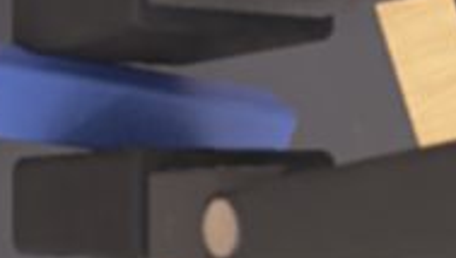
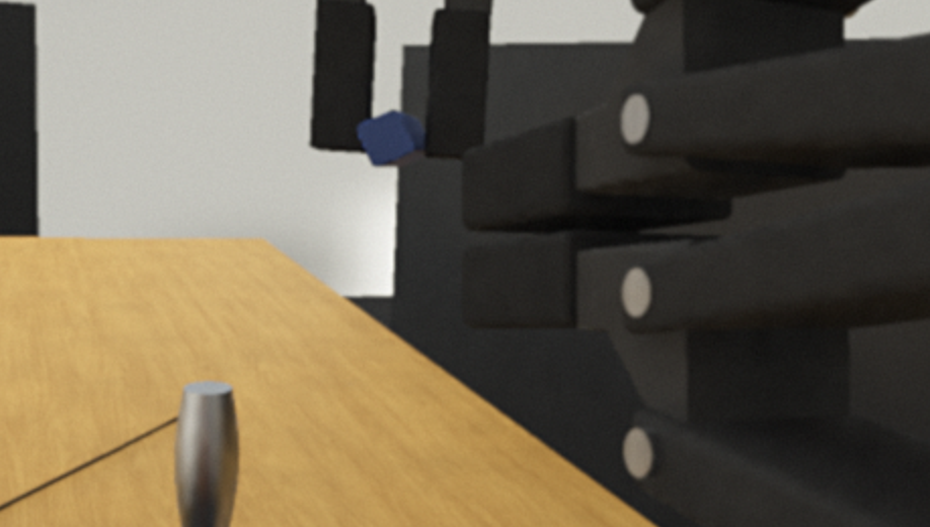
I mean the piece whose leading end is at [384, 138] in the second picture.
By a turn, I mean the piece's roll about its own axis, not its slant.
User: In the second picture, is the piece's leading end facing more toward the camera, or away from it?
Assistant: Toward
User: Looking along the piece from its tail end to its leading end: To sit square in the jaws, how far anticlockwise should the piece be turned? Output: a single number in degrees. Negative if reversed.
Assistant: 27.2
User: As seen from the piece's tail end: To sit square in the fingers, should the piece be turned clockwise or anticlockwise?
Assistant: Anticlockwise
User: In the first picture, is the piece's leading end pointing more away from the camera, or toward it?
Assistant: Away
